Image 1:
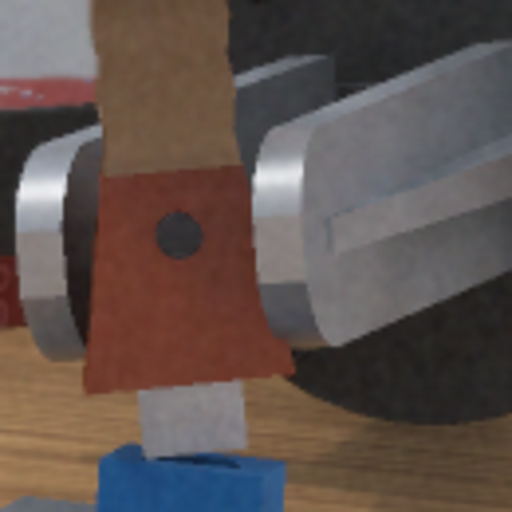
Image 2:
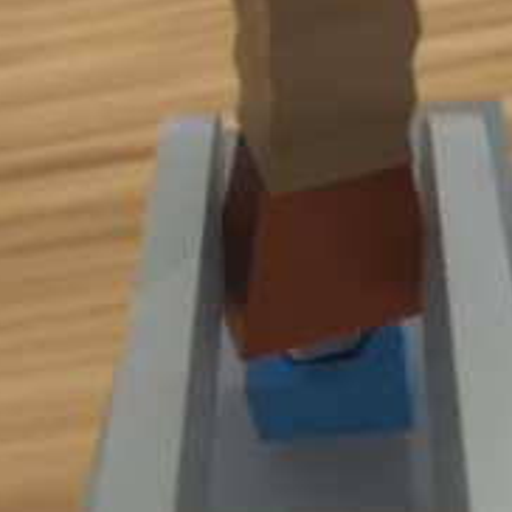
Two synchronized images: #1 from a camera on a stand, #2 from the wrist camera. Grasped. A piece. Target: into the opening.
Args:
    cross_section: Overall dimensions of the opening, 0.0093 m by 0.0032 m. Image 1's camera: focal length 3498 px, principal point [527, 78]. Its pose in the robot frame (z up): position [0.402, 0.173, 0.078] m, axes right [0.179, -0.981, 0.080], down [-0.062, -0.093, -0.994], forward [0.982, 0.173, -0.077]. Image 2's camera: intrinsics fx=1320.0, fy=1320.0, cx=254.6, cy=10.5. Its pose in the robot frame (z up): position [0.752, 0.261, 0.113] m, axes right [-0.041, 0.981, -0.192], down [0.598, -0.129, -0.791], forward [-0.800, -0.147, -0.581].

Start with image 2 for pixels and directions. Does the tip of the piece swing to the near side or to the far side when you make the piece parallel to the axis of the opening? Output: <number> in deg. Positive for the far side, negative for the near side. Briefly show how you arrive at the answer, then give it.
If it were straight, the piece would be seen about 40° from end-on
It's seen about 39° from end-on
Its back end leans 40 - 39 = 1° to the near side, so its tip points to the far side
Final answer: -1
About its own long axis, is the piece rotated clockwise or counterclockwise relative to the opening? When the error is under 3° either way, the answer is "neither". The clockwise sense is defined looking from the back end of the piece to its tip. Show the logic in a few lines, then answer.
Across its tip, its midline runs from [277, 354] to [367, 330]
Matched to the opening, that would run from [275, 341] to [370, 342]
So it's rolled about 19° counterclockwise
Final answer: counterclockwise
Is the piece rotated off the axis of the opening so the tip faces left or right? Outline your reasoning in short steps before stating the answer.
Tip at [322, 342]
30 mm back along its center line: [322, 71]
If it were straight, that would be at [255, 75]
The difference has a component of 65.9 px right
At about 13.81 px/mm, that's 65.9 / 13.81 = 4.8 mm
Its back end leans asin(4.8 / 30) = 9° that way, so its tip points left
Final answer: left
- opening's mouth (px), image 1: [193, 459]
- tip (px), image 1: [194, 451]
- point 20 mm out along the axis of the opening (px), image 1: [211, 218]
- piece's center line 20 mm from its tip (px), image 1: [174, 209]
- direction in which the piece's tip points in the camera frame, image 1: [0.08, 1.00, 0.05]
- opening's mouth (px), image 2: [323, 347]
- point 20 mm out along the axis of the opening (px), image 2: [282, 181]
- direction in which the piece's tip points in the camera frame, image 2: [0.03, 0.80, 0.60]
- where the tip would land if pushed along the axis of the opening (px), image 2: [323, 347]
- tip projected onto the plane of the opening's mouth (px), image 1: [193, 459]
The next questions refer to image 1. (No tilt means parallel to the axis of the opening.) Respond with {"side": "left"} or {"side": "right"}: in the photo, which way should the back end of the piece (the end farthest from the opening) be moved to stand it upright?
{"side": "right"}
